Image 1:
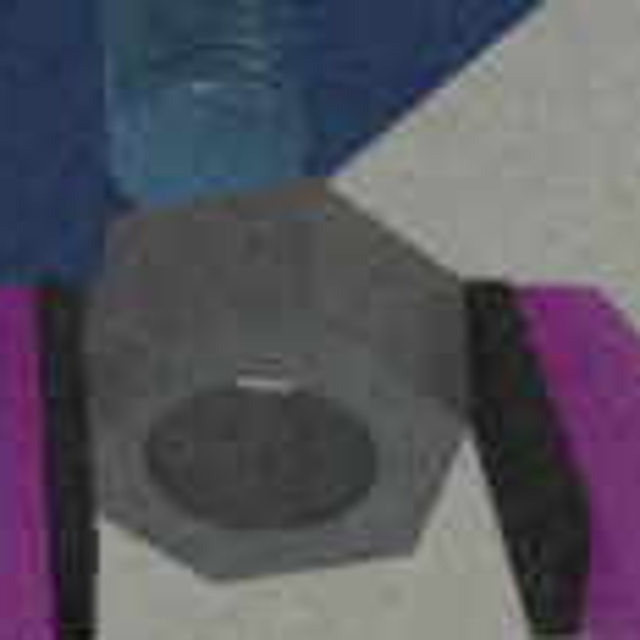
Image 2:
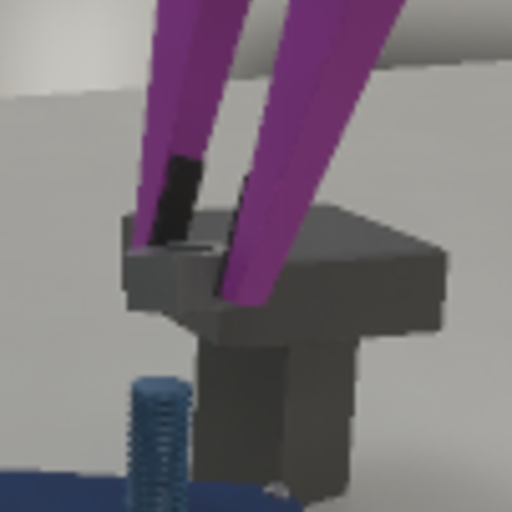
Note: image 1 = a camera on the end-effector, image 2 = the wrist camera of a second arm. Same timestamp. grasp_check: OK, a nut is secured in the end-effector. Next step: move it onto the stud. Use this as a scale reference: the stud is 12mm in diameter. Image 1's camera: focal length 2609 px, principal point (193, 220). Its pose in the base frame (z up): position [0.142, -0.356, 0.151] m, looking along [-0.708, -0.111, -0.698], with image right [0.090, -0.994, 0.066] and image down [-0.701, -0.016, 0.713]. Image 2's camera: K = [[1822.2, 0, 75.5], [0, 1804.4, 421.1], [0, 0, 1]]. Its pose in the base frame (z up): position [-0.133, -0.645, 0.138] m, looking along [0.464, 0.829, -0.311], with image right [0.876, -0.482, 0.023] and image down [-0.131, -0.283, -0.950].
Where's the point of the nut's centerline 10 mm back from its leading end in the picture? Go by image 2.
(181, 251)
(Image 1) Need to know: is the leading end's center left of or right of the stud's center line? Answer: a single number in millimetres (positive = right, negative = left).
2.4
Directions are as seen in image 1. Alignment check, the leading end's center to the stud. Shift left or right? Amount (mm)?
2.4 mm left
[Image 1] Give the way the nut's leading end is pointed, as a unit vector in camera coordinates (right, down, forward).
[0.06, -0.71, 0.70]
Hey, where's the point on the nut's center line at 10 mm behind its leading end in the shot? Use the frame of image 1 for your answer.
(260, 456)
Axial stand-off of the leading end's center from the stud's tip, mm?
15.1 mm
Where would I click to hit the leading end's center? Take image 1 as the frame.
(268, 314)
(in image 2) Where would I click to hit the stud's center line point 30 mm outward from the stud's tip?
(167, 224)
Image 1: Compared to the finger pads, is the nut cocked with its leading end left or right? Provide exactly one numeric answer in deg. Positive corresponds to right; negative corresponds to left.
7
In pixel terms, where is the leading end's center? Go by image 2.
(183, 305)
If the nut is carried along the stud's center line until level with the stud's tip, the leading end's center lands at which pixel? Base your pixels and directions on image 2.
(179, 385)
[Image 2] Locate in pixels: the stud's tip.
(161, 384)
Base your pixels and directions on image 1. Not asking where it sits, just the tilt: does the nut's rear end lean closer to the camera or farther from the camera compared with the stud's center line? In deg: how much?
1 degree closer
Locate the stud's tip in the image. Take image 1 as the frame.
(209, 156)
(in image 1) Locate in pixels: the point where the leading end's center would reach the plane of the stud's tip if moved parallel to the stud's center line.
(246, 123)
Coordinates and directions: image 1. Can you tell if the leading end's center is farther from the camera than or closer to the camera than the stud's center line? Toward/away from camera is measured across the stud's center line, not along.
closer
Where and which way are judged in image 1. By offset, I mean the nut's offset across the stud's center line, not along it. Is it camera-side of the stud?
Yes.
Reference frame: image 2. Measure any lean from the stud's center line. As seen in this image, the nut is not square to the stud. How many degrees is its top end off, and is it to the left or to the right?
4 degrees, to the left
